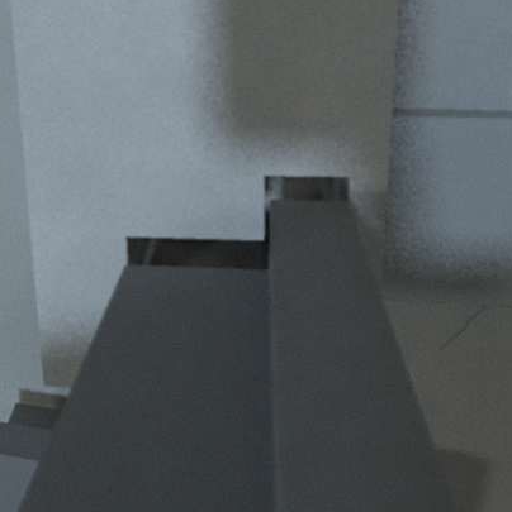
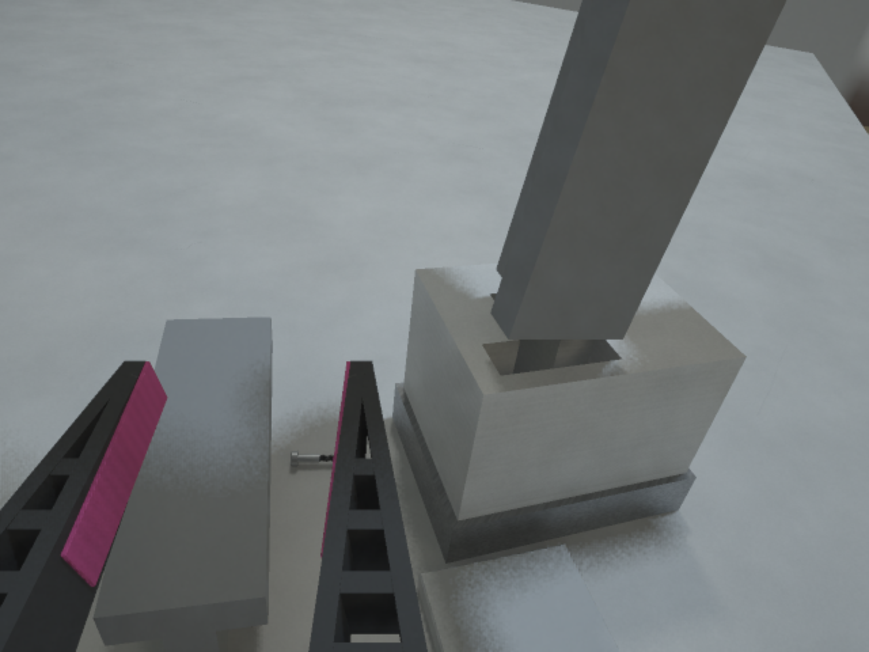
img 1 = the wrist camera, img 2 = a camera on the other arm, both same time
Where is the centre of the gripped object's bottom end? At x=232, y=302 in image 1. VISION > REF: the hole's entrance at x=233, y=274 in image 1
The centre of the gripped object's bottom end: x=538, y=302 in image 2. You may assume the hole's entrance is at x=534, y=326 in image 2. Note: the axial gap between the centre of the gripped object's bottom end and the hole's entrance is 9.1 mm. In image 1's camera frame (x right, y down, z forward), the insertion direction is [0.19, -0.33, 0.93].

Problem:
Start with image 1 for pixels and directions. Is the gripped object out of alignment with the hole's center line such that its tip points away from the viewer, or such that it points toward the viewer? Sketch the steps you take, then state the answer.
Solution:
If it were straight, the gripped object would be seen about 30° from end-on
It's seen about 23° from end-on
Its back end leans 30 - 23 = 7° toward the viewer, so its tip points away from the viewer
Answer: Away

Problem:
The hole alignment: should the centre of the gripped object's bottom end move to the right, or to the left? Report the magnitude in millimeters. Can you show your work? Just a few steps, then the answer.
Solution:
Tip at x=232, y=302, hole at x=233, y=274
Gap along the axis ≈ 9.1 mm
Pushed straight in, it lands at x=233, y=277
Its miss has a component of 0.1 px to the right
Scale that way ≈ 5.54 px/mm
Offset = 0.1 / 5.54 = 0.0 mm
Answer: 0.0 mm

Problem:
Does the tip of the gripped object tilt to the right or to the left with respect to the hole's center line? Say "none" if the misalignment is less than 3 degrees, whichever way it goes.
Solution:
none
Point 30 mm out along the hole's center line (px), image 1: x=230, y=368
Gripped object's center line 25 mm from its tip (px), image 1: x=227, y=368
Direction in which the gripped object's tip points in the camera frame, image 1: [0.21, -0.20, 0.96]
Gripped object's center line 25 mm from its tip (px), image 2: x=566, y=226
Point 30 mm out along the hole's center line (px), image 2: x=555, y=240
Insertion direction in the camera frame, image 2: [-0.11, 0.80, 0.59]
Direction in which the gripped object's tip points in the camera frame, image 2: [-0.23, 0.81, 0.54]
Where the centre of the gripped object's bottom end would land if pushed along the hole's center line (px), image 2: x=532, y=326
